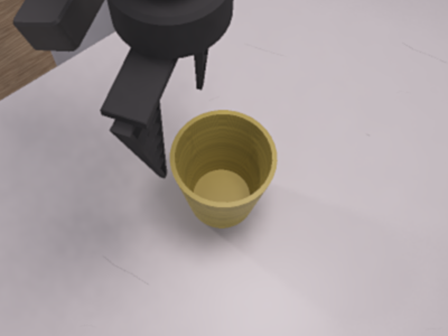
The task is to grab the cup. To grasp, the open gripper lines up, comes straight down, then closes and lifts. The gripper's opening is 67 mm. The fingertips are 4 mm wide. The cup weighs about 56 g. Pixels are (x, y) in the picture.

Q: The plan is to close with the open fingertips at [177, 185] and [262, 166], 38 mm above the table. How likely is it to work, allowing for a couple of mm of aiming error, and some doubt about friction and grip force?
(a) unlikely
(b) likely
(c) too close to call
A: a
